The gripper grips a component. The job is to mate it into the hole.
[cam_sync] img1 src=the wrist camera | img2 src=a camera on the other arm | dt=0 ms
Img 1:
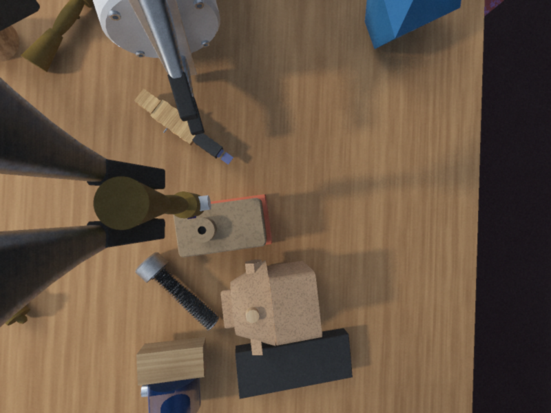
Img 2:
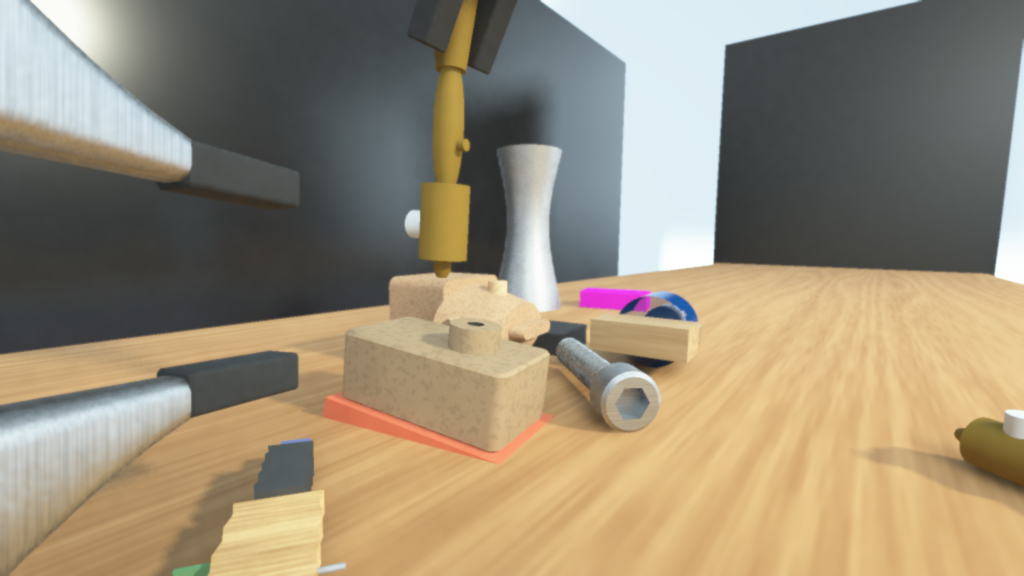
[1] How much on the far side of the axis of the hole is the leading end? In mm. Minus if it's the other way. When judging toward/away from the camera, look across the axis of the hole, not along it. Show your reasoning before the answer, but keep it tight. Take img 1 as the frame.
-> Img 1: leading end at x=196, y=205, hole at x=201, y=230
Img 2: leading end at x=441, y=277, hole at x=475, y=324
Let g be the gap along the axis, d the offset away from img 1's camera, and s the offset downward in img 1
s ≈ -15.2 mm
In img 1 it looks -1.7 mm out along the axis: 0.28 g + 0.95 d + 0.16 s = -1.7
In img 2 it looks 11.5 mm out along the axis: 0.97 g - 0.11 d + 0.21 s = 11.5
Solving: g = 14.7 mm, d = -3.6 mm
Answer: -3.6

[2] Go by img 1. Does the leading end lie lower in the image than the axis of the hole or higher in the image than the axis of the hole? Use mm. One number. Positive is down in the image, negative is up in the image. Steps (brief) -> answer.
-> Leading end at x=196, y=205, hole at x=201, y=230
Gap along the axis ≈ 14.7 mm
Pushed straight in, it lands at x=203, y=205
Its miss has a component of 24.5 px up in the image
Scale that way ≈ 1.61 px/mm
Offset = 24.5 / 1.61 = 15.2 mm
Answer: -15.2

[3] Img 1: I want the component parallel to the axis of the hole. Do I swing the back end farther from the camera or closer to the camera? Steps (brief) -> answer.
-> Leading end at x=196, y=205
50 mm back along its center line: x=162, y=204
If it were straight, that would be at x=155, y=205
The difference has a component of 6.8 px closer to the camera
At about 2.75 px/mm, that's 6.8 / 2.75 = 2.5 mm
Its back end leans asin(2.5 / 50) = 3° that way, so its leading end points farther from the camera
Answer: Farther
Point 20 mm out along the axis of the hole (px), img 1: x=191, y=233
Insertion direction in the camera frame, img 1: [-0.03, -0.01, 1.00]
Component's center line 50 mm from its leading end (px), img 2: x=450, y=81
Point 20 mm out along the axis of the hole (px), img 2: x=482, y=257
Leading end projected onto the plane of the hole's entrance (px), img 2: x=437, y=330

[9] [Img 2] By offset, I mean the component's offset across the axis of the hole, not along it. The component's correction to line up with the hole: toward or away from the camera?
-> Away

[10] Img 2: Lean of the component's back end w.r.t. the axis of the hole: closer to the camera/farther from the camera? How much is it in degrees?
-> Farther, 1°

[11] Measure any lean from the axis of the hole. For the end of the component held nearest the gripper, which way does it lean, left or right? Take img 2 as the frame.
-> left

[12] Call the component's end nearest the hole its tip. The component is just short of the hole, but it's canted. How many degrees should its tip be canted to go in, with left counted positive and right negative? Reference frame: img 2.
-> +2°
